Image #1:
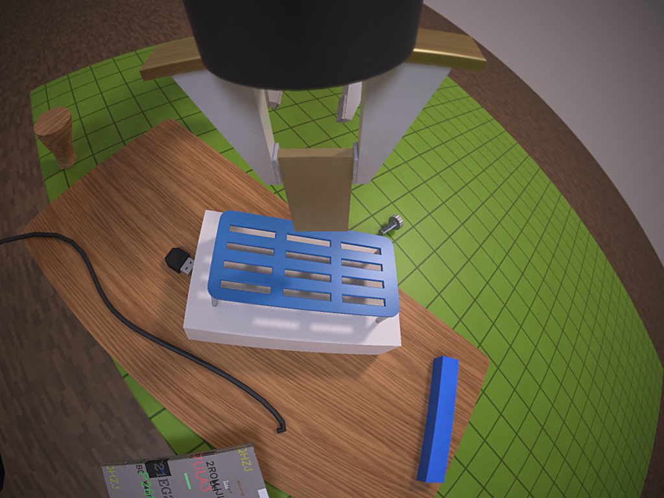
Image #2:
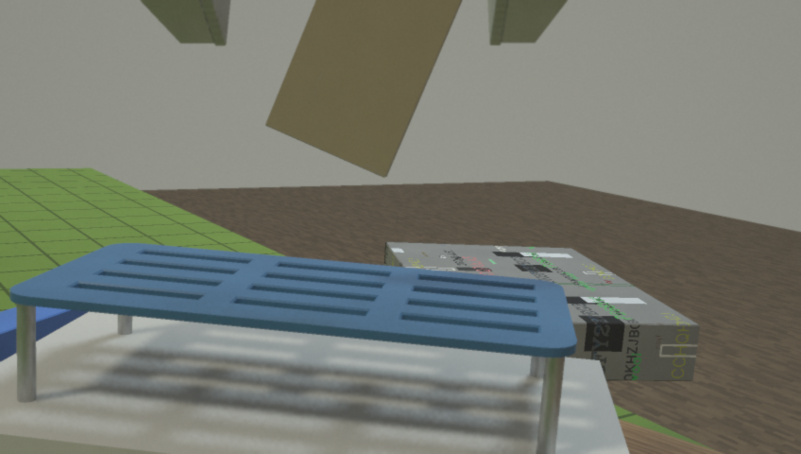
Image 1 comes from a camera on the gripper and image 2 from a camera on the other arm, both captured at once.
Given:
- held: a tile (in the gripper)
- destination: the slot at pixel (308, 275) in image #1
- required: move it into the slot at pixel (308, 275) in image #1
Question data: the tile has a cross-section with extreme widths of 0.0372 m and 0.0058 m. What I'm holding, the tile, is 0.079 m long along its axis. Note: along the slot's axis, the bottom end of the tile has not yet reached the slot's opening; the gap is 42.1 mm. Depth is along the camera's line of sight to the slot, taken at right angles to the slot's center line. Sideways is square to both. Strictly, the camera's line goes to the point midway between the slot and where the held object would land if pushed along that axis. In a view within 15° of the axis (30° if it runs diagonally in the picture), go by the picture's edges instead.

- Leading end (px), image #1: (321, 227)
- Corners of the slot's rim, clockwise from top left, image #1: (284, 268), (330, 274), (330, 281), (284, 275)
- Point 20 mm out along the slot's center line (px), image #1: (315, 264)
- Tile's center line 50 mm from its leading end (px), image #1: (318, 186)
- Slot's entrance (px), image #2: (323, 279)
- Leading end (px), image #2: (326, 151)
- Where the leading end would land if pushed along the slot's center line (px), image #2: (318, 294)
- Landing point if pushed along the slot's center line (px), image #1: (305, 254)

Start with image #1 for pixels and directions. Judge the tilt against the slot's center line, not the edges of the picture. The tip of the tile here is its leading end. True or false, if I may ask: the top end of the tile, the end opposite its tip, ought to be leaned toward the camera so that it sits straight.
False

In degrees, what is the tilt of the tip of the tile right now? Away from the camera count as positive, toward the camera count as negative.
+13°

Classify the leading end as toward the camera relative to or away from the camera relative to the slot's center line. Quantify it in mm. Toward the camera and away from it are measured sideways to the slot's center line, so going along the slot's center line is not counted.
Away, 15 mm

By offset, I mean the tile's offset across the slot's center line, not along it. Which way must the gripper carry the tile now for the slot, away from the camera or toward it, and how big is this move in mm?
Toward the camera, 15 mm.

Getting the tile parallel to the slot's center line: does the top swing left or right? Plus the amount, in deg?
Right, 15 deg

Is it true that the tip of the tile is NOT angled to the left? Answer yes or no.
yes
